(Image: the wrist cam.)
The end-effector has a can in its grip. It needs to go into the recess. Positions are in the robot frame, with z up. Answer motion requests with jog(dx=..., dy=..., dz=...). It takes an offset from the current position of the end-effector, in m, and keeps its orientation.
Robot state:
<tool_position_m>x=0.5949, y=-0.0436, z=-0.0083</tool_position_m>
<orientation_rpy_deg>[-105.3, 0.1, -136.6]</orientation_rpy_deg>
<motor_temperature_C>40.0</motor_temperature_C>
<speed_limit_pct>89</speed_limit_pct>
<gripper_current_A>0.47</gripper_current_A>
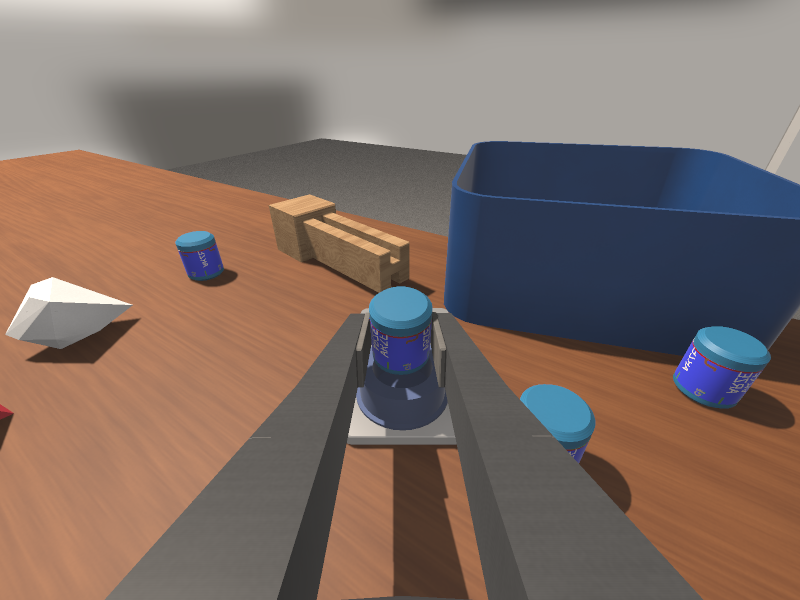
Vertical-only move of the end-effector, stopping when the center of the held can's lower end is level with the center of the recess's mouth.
jog(dx=0.0000, dy=0.0000, dz=-0.0017)
